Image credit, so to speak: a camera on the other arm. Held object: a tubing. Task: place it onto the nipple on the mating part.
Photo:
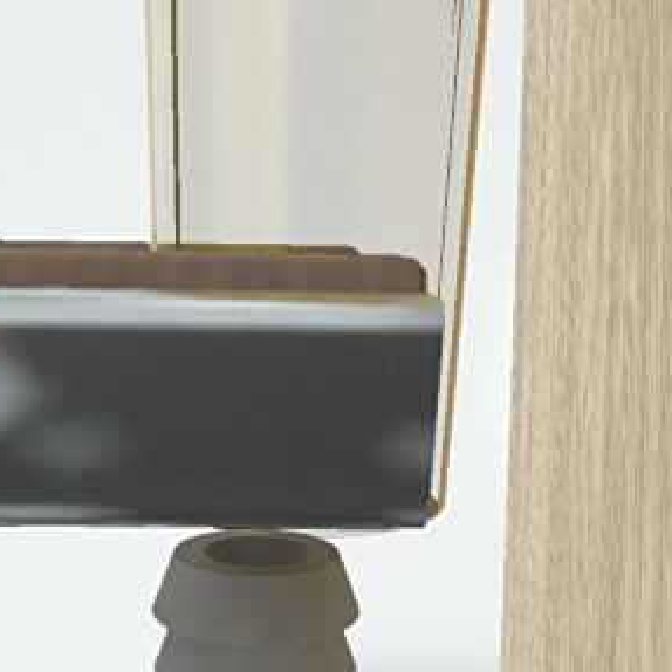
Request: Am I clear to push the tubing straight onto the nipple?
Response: Not yet. Move the tubing 3 mm to the left and 6 mm away from the viewer. Then guide it straight on.
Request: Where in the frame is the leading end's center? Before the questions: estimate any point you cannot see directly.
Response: [301, 501]
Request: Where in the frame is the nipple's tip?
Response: [256, 550]
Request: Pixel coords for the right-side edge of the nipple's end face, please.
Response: [339, 552]
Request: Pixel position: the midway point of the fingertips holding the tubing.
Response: [372, 357]
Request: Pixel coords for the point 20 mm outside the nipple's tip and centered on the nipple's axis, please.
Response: [259, 285]
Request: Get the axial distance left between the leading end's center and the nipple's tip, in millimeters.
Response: 6
